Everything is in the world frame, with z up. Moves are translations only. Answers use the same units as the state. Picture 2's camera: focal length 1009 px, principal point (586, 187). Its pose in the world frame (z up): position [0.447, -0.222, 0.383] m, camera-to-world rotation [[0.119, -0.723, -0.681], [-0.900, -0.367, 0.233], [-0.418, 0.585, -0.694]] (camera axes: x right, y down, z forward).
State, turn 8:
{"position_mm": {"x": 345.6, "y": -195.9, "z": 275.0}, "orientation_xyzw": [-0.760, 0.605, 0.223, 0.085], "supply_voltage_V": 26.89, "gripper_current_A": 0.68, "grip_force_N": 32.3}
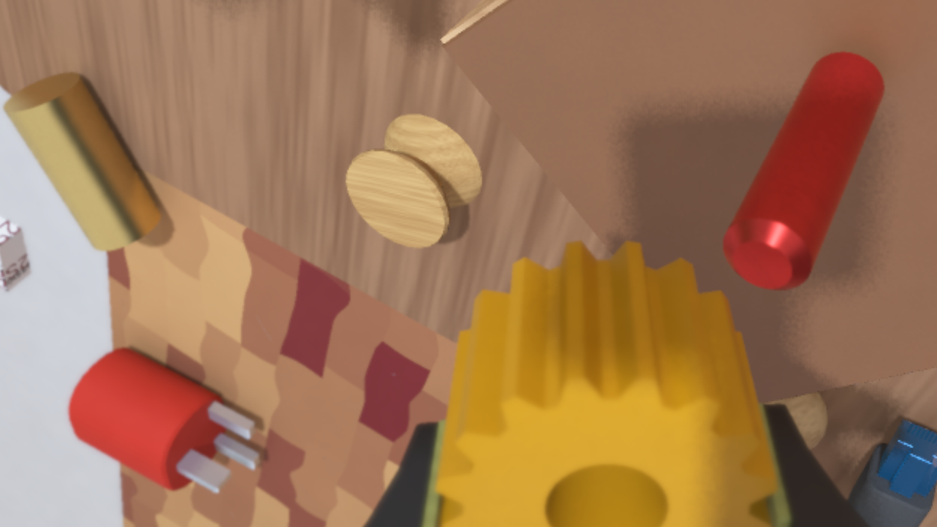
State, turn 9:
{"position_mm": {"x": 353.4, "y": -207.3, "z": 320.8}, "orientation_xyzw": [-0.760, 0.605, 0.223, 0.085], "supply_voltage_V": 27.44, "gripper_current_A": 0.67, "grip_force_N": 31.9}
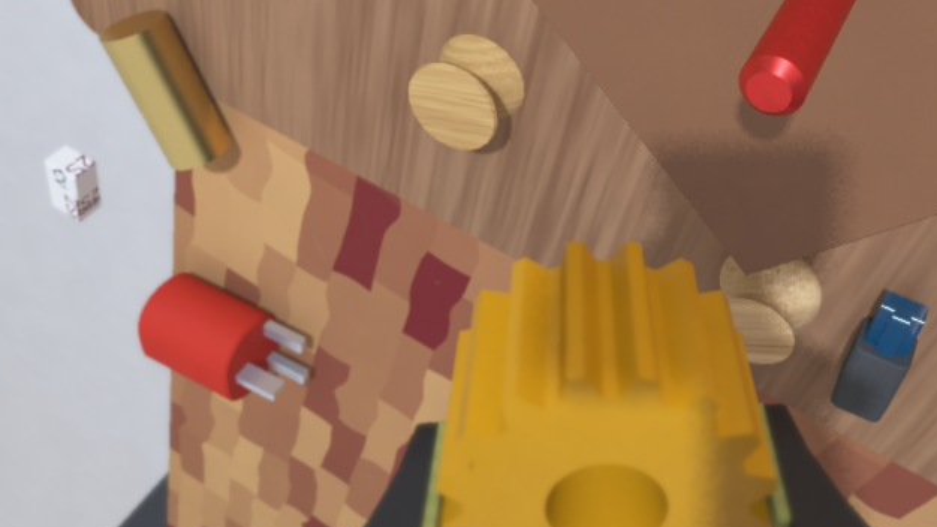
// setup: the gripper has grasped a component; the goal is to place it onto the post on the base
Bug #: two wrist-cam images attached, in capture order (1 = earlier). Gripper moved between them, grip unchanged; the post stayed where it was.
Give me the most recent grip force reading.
31.9 N

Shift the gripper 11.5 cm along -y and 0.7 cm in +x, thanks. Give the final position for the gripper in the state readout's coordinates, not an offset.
{"x": 360.4, "y": -322.3, "z": 320.8}

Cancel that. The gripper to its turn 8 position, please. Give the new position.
{"x": 345.6, "y": -195.9, "z": 275.0}
